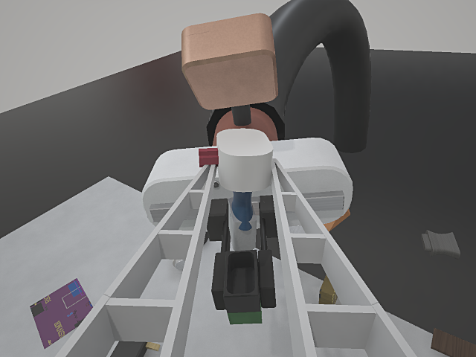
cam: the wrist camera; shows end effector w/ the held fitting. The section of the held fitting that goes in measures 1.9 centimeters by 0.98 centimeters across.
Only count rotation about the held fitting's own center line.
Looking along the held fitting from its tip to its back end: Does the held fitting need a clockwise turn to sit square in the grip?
no

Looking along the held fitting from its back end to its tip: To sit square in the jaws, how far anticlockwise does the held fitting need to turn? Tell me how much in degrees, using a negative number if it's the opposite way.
-9

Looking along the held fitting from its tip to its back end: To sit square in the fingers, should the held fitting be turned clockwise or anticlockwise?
anticlockwise

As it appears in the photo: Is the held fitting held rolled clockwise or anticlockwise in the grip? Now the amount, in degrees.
anticlockwise, 9°
